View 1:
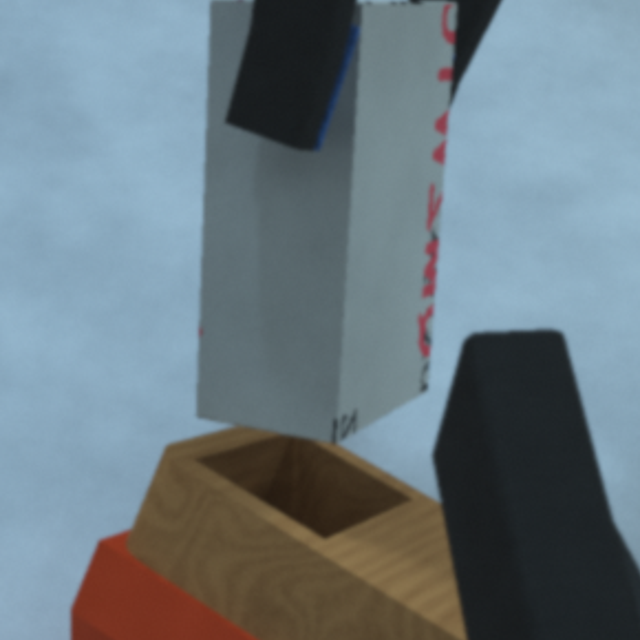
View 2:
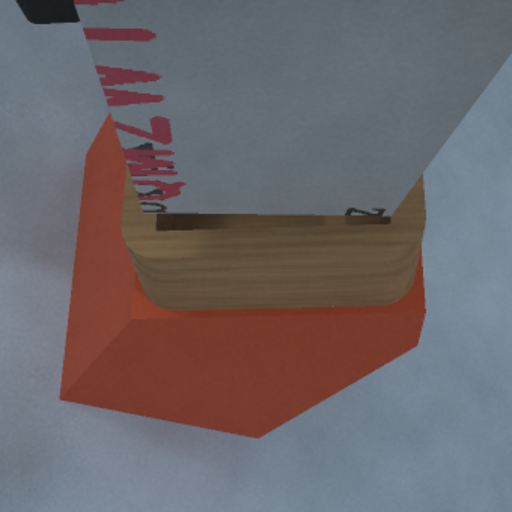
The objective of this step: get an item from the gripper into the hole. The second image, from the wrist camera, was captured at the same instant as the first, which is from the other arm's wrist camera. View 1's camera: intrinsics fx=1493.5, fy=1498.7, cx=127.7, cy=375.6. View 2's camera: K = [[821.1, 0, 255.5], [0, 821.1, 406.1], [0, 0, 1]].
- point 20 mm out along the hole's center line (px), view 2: (266, 93)
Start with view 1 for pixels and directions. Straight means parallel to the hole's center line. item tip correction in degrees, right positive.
-20
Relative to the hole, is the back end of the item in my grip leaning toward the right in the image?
No
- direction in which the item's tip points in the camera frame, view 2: [-0.04, 0.05, 1.00]
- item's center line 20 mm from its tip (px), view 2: (275, 89)
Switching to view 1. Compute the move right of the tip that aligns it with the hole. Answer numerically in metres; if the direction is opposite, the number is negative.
0.005
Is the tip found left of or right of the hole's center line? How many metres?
0.005 m left
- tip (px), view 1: (315, 405)
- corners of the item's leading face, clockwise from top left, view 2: (147, 56), (387, 61), (388, 214), (146, 210)
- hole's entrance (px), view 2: (272, 163)
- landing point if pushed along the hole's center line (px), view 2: (272, 184)
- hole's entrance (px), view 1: (308, 480)
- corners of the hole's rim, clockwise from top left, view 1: (193, 459), (294, 430), (413, 499), (325, 539)
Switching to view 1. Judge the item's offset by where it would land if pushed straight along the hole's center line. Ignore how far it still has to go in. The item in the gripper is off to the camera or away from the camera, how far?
Away from the camera, 2 mm.
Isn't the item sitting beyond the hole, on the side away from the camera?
Yes
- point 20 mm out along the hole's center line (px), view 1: (347, 394)
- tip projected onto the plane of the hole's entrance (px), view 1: (287, 468)
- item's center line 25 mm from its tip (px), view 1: (322, 284)
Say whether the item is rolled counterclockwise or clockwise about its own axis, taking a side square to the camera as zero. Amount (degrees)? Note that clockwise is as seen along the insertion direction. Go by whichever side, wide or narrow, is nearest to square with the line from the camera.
25° clockwise
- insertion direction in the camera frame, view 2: [0.07, 0.37, 0.93]
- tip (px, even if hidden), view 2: (267, 135)
